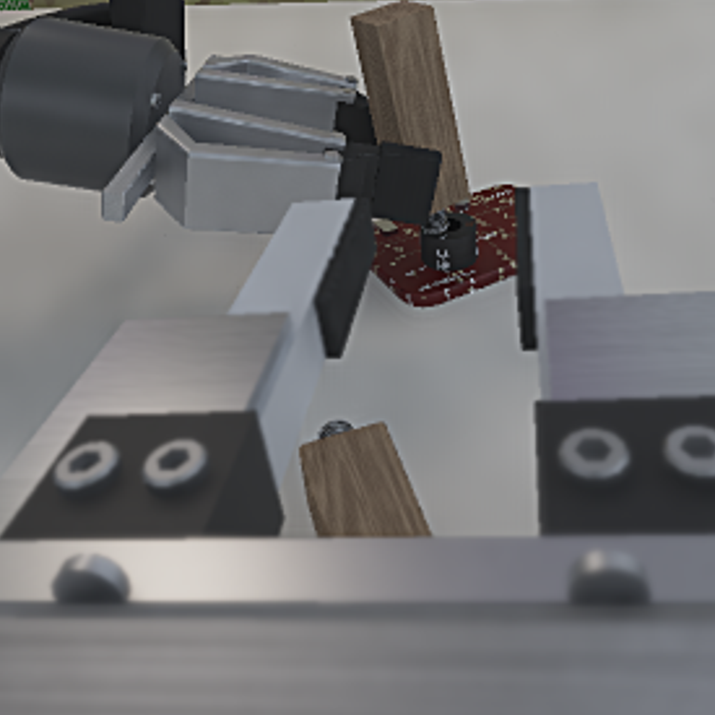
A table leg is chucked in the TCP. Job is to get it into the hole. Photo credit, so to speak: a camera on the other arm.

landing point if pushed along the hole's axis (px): (436, 229)
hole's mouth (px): (448, 225)

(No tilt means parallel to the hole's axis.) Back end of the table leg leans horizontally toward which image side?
Left
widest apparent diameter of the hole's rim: 28 px
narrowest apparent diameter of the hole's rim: 14 px
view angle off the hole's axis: 61°
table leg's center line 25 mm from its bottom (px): (423, 168)

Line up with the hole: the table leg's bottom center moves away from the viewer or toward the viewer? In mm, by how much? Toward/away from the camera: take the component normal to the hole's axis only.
2.8 mm away
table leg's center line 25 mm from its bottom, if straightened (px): (432, 167)

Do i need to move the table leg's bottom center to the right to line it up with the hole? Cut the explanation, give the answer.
yes

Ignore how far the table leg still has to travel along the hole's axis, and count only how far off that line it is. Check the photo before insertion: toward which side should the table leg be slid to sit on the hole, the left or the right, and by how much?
The right, 4.7 mm
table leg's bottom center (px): (435, 227)
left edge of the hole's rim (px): (434, 225)
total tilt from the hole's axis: 8°
